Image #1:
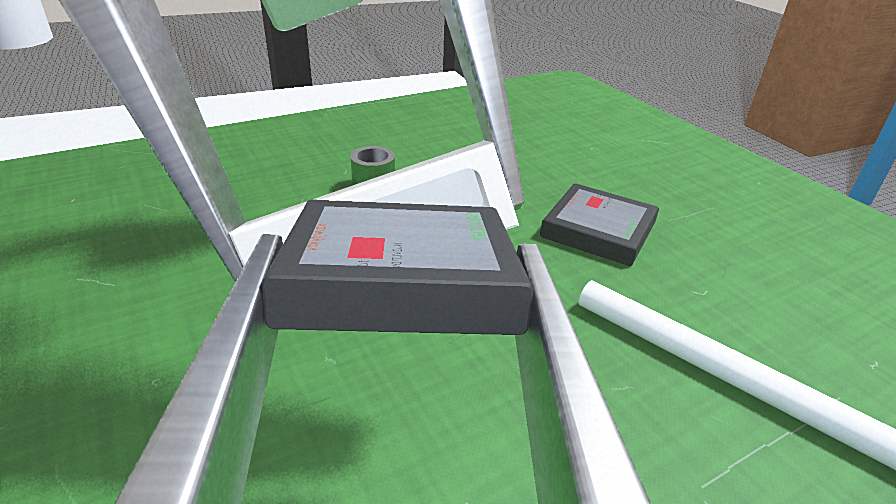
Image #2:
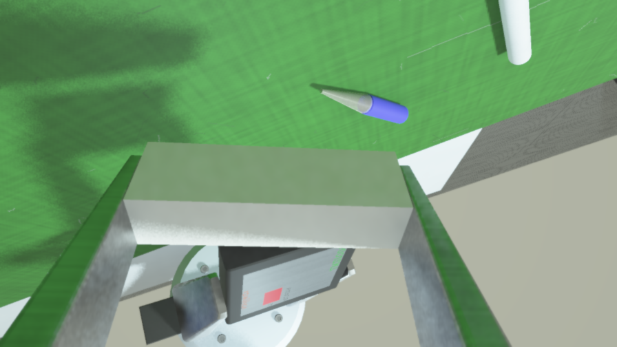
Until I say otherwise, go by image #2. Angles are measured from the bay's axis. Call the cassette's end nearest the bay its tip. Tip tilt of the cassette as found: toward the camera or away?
As found, the tip is tilted 8° toward the camera.
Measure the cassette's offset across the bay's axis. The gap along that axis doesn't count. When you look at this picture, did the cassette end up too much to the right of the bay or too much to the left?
right
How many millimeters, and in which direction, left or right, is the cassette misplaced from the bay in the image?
2 mm, right
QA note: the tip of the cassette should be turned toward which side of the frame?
Left
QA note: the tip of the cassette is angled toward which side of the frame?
Right
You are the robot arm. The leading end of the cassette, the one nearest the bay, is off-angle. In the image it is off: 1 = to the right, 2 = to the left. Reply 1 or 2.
1
